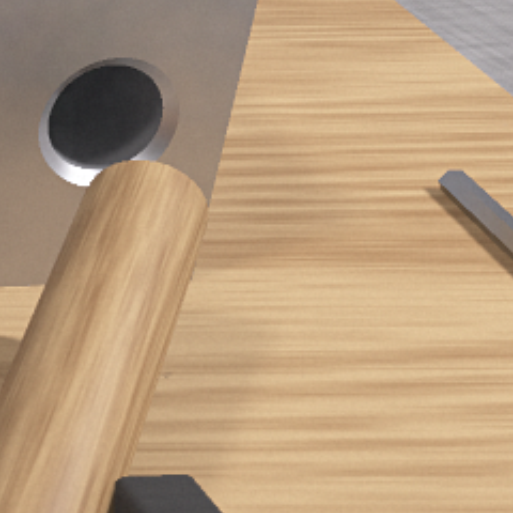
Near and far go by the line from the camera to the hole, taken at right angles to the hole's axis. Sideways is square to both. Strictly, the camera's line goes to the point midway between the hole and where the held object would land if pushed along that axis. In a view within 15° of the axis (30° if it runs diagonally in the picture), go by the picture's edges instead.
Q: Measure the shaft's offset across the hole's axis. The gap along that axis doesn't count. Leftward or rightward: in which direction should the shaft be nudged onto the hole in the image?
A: Rightward
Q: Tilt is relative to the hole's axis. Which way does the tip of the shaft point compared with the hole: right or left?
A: Right
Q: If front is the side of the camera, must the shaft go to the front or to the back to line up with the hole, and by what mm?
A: To the front, 2.5 mm.
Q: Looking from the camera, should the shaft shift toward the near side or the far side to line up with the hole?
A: Near side
